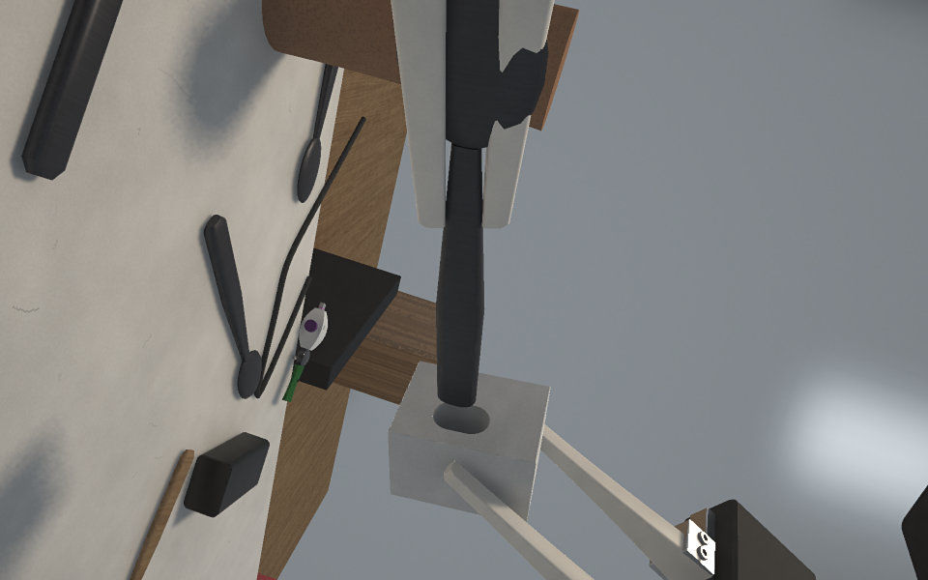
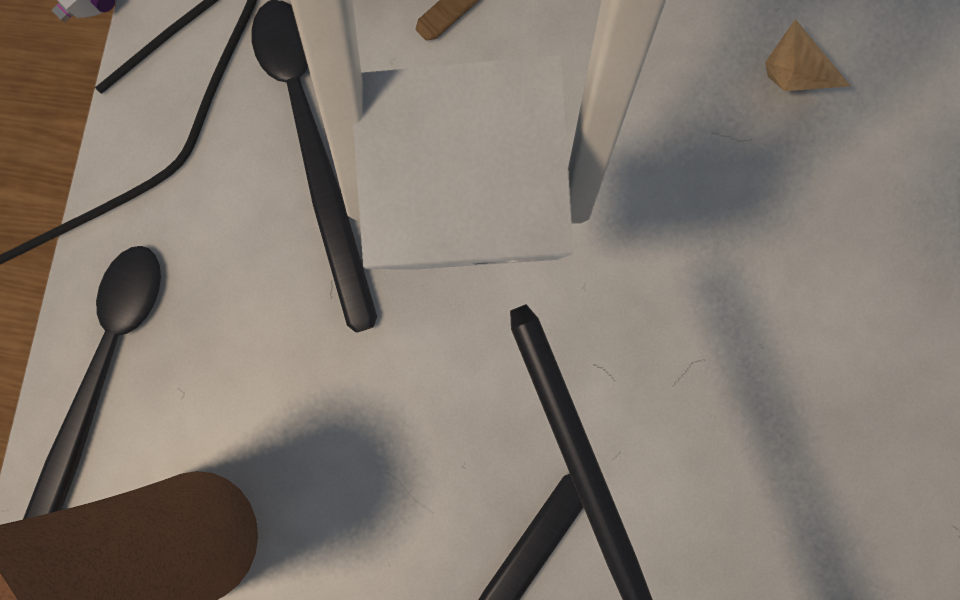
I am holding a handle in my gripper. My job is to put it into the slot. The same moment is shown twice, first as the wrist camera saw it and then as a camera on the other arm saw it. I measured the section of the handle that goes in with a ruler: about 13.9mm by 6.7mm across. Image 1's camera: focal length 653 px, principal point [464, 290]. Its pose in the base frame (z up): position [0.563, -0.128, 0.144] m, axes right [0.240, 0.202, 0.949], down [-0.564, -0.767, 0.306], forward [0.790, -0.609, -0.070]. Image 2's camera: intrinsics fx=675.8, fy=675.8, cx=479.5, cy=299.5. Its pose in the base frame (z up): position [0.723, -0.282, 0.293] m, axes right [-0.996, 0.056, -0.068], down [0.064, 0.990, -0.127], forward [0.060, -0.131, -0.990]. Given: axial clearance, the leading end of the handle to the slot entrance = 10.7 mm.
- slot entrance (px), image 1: [461, 417]
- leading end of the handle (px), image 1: [456, 401]
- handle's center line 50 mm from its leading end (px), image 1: [459, 327]
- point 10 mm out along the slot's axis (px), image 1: [462, 398]
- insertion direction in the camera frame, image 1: [-0.04, 0.81, 0.59]
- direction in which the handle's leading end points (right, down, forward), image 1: [-0.03, 0.57, 0.82]
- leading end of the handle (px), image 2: [518, 307]
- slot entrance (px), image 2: [504, 262]
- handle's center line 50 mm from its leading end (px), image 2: [601, 511]
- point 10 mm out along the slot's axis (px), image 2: [506, 305]
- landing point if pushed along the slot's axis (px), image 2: [515, 261]
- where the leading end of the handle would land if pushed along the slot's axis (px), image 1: [455, 421]
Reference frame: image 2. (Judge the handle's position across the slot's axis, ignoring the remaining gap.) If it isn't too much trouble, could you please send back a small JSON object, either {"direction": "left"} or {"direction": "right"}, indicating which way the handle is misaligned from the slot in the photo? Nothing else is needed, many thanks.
{"direction": "right"}
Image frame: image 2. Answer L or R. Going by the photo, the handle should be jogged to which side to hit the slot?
L
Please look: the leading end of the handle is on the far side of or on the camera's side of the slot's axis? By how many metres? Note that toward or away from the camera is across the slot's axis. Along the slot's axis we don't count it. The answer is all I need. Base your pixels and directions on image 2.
far side, 0.0015 m
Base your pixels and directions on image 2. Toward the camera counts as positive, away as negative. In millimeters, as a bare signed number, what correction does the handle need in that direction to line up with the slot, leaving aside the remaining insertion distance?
1.5
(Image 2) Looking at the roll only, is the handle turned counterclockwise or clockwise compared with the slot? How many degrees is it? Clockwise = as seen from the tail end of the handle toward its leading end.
0°
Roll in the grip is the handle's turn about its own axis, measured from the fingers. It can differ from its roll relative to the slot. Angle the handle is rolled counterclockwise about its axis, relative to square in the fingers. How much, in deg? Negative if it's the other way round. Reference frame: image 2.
-15
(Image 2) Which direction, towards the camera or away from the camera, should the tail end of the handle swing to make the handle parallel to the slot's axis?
away
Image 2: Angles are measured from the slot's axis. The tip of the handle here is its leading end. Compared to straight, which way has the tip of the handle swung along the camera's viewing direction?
Away from the camera
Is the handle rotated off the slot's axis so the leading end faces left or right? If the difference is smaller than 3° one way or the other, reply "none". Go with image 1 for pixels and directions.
none
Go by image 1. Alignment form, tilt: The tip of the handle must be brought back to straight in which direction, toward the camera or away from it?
The tip must be brought back 19° toward the camera.
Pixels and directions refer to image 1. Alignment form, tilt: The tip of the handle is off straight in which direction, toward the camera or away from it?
The tip is off straight by 19° away from the camera.
